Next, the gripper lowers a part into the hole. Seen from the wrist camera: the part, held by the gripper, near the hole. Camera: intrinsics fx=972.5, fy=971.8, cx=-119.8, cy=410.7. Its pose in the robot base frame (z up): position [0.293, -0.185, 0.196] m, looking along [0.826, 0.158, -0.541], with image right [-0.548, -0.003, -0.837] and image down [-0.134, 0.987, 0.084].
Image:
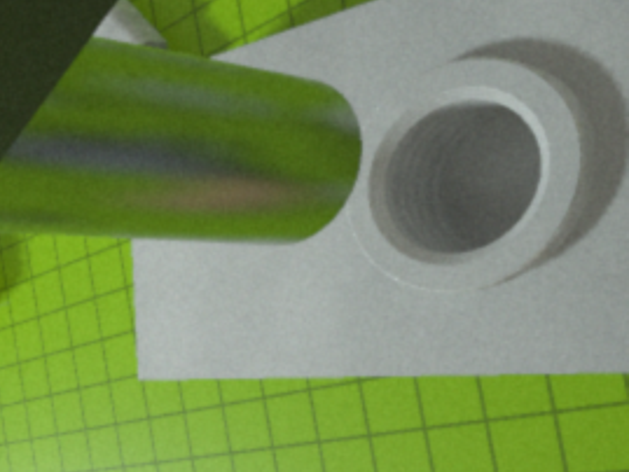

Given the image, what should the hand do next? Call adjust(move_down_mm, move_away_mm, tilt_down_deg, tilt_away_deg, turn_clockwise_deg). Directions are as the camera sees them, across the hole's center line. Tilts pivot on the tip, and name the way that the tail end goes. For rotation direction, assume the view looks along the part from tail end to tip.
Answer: adjust(-0.1, -0.2, 1, -2, 0)
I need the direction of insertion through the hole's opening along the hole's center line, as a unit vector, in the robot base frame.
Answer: [0.00, 0.00, -1.00]
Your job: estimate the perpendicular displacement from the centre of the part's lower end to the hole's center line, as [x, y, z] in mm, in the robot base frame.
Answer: [-0.2, -0.1, 0.0]
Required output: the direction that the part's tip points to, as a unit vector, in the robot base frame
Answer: [-0.03, 0.03, -1.00]
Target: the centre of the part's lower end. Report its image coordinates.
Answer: [285, 163]
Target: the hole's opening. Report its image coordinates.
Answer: [452, 177]
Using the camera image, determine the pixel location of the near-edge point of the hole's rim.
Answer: [532, 184]
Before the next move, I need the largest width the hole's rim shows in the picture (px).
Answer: 168 px
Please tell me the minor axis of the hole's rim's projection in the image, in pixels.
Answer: 143 px
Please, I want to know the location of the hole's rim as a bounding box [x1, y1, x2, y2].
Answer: [378, 99, 535, 253]
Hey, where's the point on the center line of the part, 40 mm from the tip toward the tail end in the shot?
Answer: [68, 137]
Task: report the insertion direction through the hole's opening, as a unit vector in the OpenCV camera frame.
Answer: [0.84, -0.08, 0.54]
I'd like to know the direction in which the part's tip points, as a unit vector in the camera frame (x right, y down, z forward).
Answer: [0.85, -0.06, 0.52]
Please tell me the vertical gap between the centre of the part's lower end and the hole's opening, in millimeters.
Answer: 44 mm
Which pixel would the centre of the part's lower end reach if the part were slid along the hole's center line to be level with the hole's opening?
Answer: [450, 178]
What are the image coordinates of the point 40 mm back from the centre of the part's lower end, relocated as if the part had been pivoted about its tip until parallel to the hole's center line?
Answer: [75, 145]
